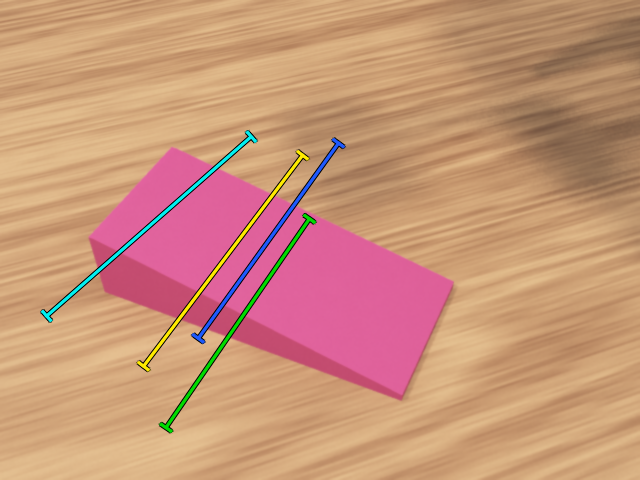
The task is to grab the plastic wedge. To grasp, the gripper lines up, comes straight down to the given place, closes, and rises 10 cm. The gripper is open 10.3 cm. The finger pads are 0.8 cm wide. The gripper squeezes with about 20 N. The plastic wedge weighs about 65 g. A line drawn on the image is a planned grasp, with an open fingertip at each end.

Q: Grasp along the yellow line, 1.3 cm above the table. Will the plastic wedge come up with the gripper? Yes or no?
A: Yes
